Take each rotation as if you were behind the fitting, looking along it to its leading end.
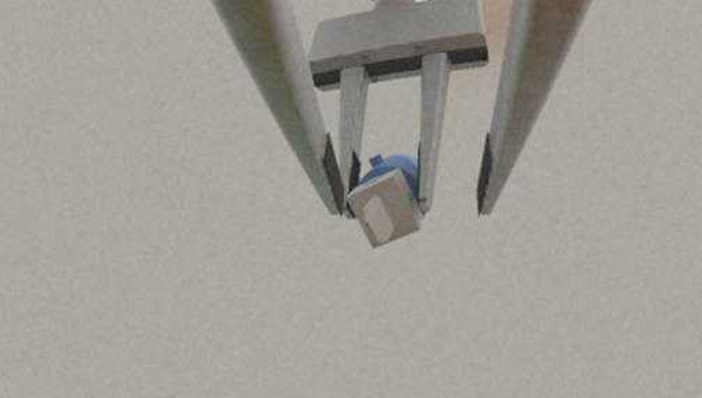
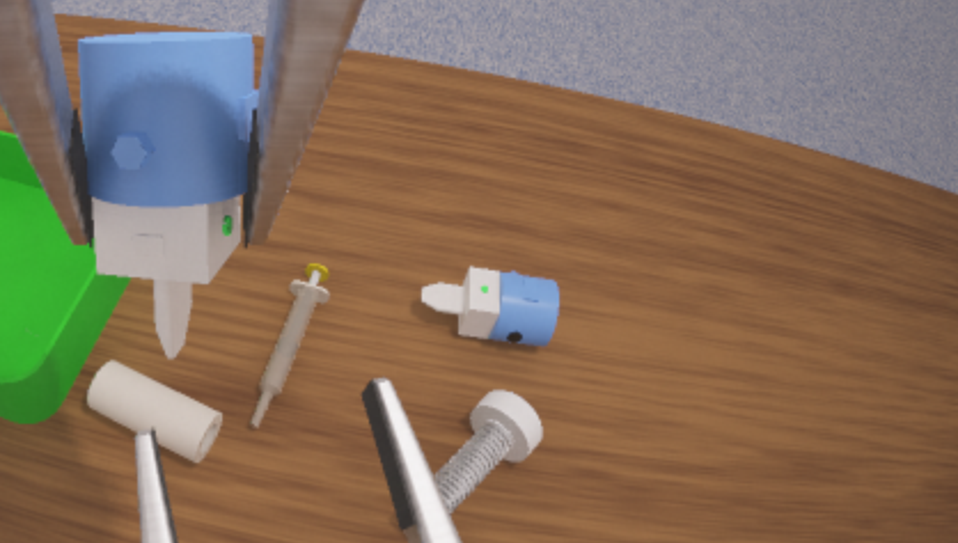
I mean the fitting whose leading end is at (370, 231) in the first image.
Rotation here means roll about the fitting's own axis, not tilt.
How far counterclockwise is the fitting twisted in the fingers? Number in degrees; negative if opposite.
-17
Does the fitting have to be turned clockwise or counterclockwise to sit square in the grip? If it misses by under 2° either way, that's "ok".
Counterclockwise
